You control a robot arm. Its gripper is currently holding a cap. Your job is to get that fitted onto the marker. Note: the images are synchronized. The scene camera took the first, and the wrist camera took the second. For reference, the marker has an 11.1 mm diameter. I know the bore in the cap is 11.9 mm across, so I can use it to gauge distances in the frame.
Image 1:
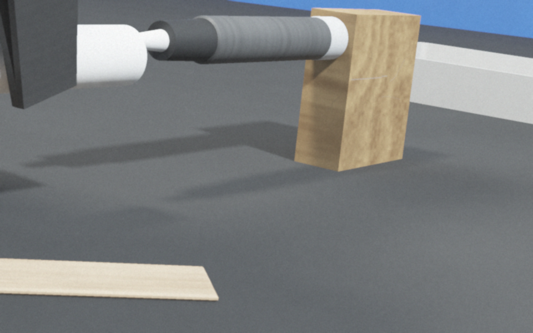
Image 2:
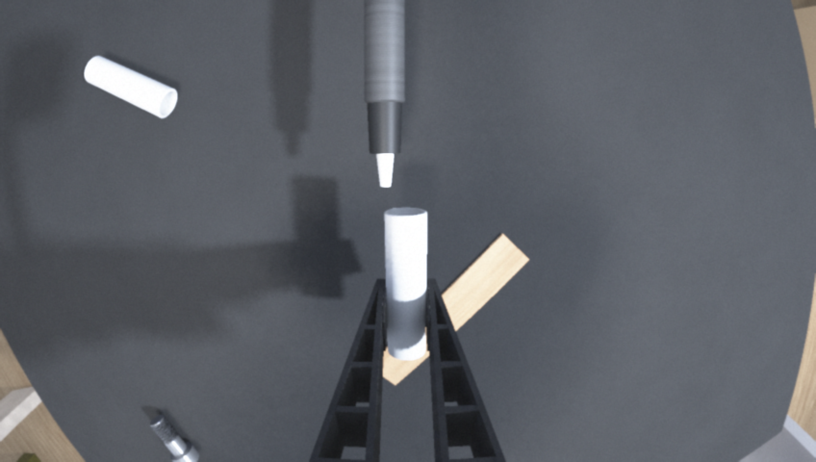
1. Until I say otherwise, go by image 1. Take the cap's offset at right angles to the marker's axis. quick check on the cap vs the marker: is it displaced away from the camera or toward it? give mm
toward the camera, 6 mm

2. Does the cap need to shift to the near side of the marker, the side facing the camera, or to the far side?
far
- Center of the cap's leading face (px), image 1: (124, 55)
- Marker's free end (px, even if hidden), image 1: (131, 41)
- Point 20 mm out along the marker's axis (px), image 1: (71, 42)
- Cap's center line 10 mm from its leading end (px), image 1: (94, 56)
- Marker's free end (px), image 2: (385, 185)
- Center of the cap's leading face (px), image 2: (405, 211)
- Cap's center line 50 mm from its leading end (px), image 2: (406, 342)
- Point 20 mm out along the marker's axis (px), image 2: (386, 245)
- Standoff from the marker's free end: 9 mm
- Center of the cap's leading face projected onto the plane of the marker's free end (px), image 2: (405, 184)
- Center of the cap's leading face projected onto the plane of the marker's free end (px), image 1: (150, 54)
